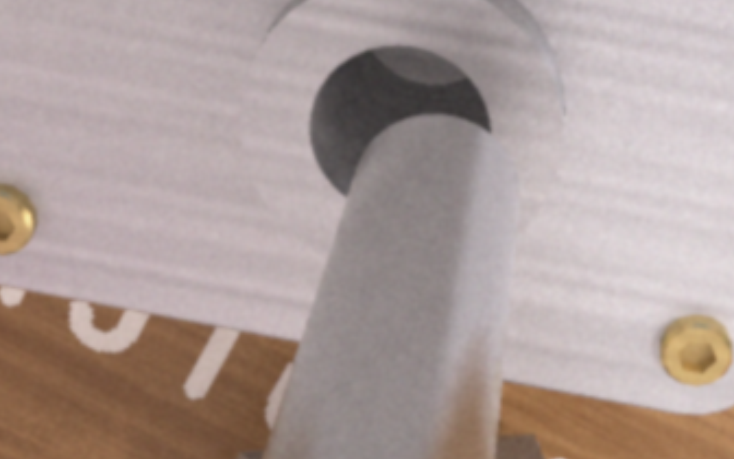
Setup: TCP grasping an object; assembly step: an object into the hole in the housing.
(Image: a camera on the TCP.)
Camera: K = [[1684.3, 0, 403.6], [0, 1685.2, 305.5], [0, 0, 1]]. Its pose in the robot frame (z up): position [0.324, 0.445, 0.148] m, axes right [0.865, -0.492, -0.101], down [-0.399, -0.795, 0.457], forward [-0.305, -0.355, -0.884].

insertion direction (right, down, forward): [0.10, -0.46, 0.88]
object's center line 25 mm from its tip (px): [387, 427]

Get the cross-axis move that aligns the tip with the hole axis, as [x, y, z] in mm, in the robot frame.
[-2.6, 1.5, 0.0]
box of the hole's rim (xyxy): [309, 45, 491, 216]
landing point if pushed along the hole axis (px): [448, 134]
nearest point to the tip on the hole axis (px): [383, 191]

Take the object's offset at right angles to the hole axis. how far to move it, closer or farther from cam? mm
farther, 1 mm

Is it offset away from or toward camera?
Toward

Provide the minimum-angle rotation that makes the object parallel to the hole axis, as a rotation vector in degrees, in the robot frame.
[0, 0, 0]

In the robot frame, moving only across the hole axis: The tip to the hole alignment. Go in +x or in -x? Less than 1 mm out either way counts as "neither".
-x

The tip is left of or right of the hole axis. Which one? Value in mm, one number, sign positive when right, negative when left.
3
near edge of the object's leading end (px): [456, 117]

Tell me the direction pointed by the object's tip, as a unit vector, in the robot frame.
[0.00, 0.00, -1.00]
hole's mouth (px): [399, 133]
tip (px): [436, 193]
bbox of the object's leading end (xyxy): [353, 114, 520, 267]
